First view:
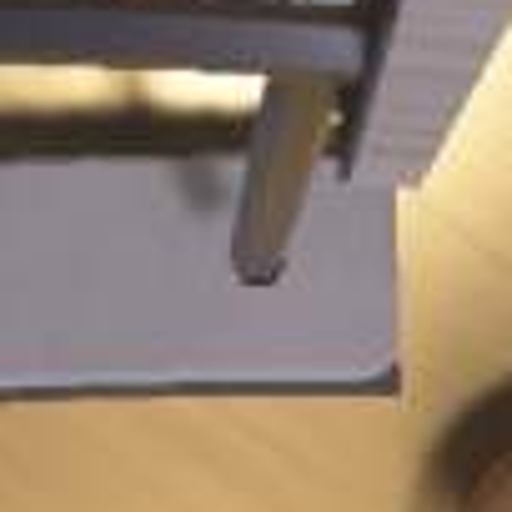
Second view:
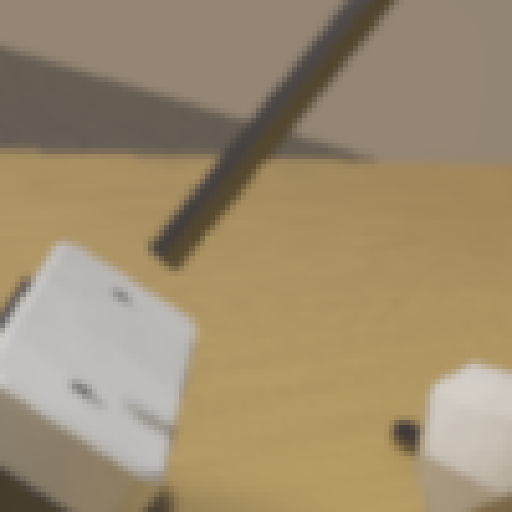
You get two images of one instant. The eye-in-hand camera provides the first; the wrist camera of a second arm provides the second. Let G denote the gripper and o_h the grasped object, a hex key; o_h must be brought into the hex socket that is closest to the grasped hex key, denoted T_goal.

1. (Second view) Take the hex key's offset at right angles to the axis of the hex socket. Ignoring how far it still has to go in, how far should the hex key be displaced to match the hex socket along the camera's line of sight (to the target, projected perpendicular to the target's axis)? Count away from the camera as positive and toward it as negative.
-2.7 mm
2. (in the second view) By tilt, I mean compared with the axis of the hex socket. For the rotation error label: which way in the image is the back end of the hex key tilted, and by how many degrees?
Right, 5°
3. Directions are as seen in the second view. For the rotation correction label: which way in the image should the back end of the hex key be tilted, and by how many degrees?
Left, 5°
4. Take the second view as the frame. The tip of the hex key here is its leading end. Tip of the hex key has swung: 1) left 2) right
1
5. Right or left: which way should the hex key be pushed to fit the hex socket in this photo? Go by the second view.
It should be pushed to the right.
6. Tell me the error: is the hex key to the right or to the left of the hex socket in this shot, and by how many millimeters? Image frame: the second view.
To the left, 2.0 millimeters
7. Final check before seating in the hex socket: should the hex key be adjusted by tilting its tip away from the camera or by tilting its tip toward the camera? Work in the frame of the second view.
It should be adjusted by tilting its tip 3° away from the camera.
